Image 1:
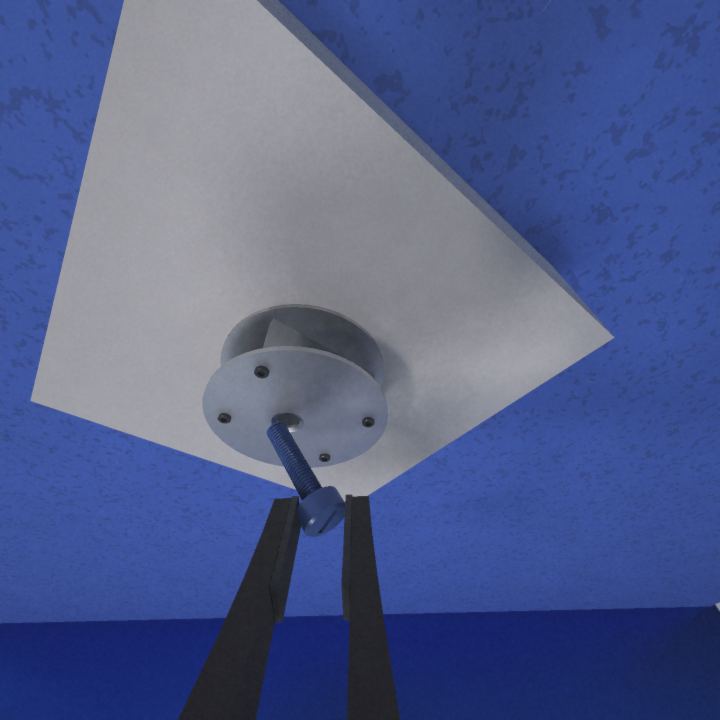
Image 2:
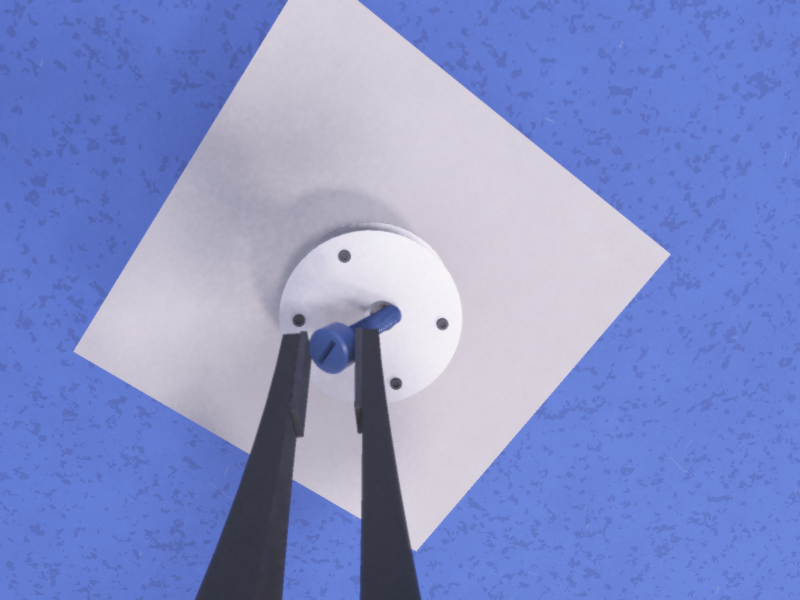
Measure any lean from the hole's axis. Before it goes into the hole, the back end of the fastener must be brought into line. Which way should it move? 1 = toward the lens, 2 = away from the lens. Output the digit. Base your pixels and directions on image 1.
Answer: 2
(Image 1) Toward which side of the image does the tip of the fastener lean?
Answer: Left
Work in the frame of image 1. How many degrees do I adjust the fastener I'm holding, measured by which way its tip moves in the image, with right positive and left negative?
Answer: 29.8°
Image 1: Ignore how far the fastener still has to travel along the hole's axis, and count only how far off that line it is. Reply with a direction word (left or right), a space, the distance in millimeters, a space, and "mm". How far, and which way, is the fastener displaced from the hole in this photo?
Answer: left 4.0 mm
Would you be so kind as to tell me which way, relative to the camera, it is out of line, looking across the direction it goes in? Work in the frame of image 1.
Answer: Away from the camera
